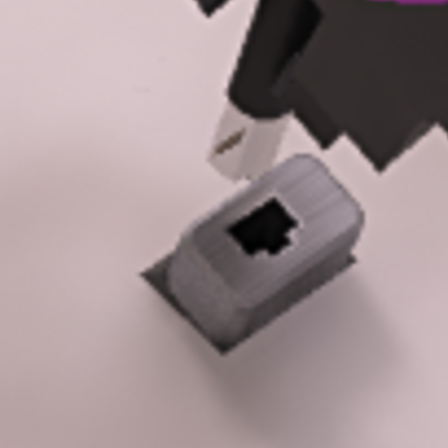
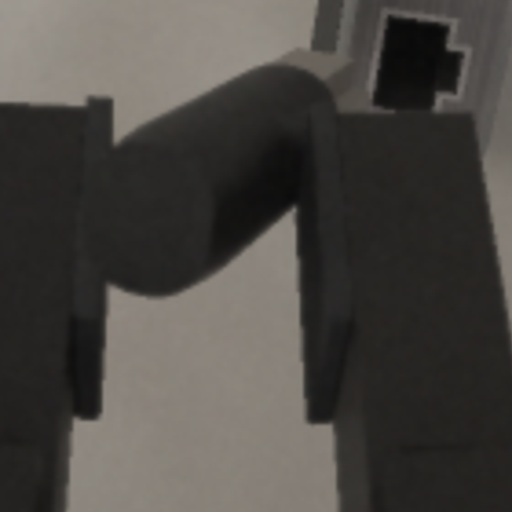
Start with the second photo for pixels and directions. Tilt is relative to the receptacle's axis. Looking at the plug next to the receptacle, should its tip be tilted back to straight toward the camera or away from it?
Its tip should be tilted back toward the camera.

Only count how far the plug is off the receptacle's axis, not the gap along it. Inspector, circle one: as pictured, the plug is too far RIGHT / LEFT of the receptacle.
Left

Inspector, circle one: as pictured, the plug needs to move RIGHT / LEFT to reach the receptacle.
Right

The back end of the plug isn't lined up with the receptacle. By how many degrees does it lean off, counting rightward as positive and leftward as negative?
-11.4°

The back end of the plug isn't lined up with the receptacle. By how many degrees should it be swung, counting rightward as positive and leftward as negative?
+11.4°

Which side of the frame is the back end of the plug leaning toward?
Left
